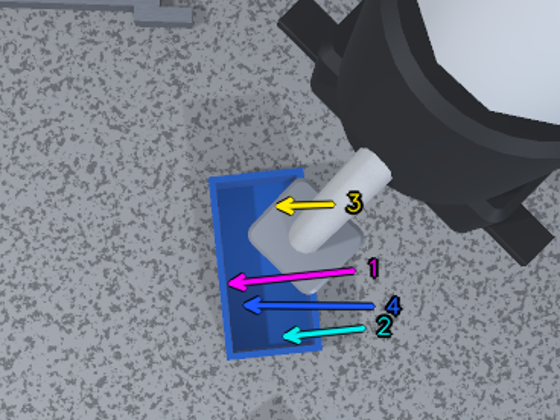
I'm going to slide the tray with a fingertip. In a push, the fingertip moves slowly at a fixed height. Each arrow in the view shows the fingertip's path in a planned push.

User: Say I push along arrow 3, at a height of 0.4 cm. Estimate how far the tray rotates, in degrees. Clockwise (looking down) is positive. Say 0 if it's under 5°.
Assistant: -18
